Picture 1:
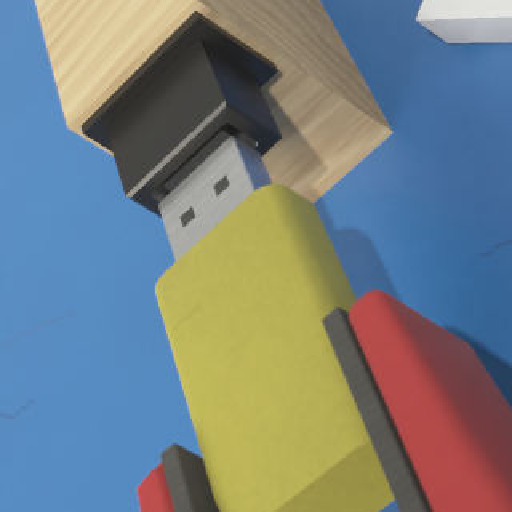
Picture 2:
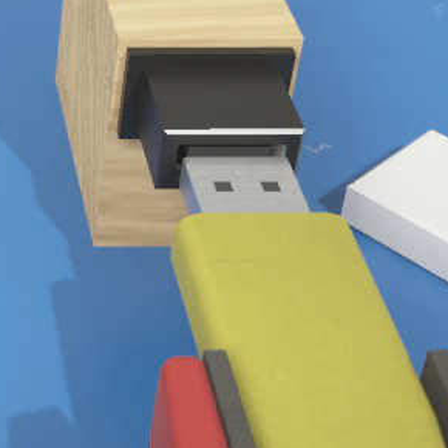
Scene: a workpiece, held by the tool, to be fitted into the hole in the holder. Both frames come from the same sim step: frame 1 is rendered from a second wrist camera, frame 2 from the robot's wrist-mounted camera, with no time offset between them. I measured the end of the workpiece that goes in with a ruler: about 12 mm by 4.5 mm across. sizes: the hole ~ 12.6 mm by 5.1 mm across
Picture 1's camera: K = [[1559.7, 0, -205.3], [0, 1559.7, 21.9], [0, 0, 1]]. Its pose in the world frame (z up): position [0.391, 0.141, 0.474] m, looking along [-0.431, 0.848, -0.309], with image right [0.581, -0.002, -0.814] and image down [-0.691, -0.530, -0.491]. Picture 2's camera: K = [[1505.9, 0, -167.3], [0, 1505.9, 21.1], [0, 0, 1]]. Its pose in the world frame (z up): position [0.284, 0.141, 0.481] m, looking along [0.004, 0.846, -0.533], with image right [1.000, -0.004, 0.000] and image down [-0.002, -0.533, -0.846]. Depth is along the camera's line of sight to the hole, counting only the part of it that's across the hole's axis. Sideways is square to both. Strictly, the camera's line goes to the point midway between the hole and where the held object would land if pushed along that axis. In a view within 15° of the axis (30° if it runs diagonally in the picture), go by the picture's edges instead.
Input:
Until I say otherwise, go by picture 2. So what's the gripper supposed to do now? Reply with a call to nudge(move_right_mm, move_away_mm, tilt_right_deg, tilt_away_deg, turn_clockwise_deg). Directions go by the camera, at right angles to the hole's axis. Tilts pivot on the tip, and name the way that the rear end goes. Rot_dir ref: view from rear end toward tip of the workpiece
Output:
nudge(0.1, -0.2, 0, 0, 0)
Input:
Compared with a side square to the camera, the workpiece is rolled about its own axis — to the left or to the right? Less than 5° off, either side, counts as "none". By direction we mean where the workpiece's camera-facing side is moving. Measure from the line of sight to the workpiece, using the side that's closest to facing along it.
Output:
right
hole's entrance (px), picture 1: (203, 169)
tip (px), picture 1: (208, 178)
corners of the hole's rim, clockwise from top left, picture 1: (149, 195), (226, 121), (259, 143), (181, 215)
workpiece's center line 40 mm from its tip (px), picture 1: (307, 451)
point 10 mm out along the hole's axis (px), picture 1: (224, 226)
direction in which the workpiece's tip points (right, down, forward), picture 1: [0.00, -0.53, 0.85]
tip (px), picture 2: (232, 171)
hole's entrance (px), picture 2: (229, 161)
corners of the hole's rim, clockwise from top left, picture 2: (178, 144), (287, 144), (280, 178), (173, 179)
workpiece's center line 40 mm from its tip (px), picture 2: (331, 435)
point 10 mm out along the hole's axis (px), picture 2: (250, 217)
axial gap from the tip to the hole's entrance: 0.0015 m
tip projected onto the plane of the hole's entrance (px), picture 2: (229, 163)
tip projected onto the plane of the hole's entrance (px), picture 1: (205, 170)
